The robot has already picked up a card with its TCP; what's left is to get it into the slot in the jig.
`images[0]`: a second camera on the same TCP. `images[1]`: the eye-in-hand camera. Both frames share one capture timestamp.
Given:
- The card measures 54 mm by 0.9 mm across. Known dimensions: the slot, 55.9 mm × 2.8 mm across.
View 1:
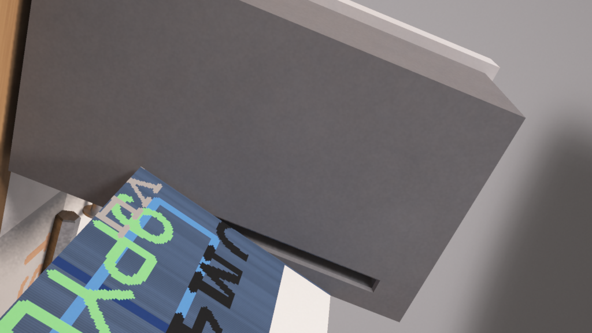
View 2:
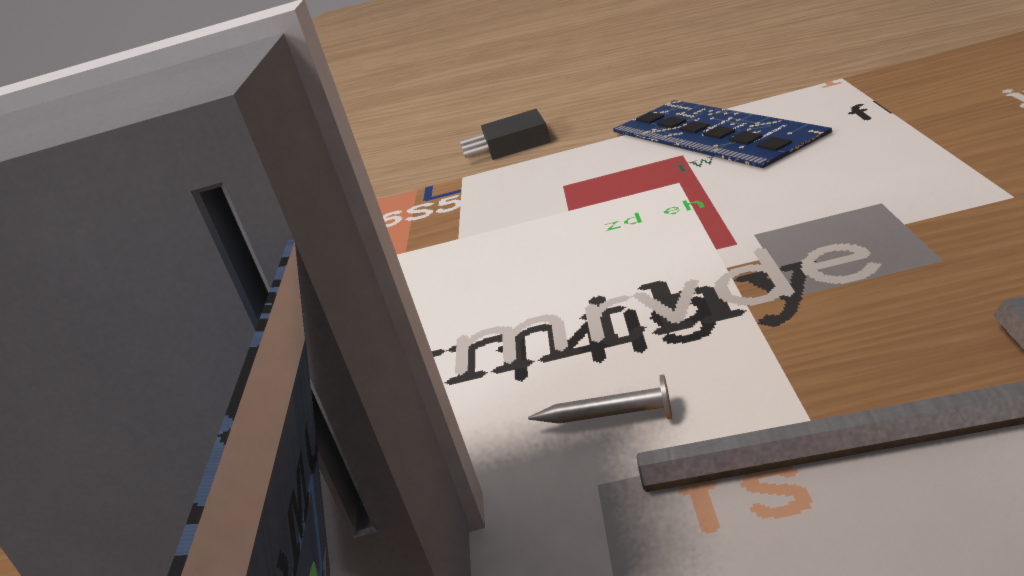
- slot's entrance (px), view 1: [265, 243]
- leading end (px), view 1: [238, 233]
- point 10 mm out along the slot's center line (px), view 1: [257, 267]
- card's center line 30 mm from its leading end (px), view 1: [202, 322]
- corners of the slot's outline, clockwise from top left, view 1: [155, 194], [376, 281], [371, 289], [152, 204]
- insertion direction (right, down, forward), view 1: [0.12, -0.40, 0.91]
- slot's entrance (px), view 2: [294, 379]
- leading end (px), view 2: [311, 421]
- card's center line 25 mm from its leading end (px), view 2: [285, 549]
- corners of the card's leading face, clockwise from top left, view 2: [289, 249], [296, 249], [329, 563], [323, 564]
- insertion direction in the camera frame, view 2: [-0.08, -0.45, 0.89]
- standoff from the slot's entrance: 0.5 mm
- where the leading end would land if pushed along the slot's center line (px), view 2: [311, 419]
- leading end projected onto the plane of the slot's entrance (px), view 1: [238, 232]
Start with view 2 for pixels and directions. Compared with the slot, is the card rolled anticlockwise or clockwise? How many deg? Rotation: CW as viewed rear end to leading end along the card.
clockwise, 15 degrees
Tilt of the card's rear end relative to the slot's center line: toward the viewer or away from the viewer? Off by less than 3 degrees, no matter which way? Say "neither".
neither
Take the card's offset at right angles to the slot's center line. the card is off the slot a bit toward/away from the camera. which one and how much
away, 5.7 mm
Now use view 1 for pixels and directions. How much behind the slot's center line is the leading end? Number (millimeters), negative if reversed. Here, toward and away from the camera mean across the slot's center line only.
-0.3
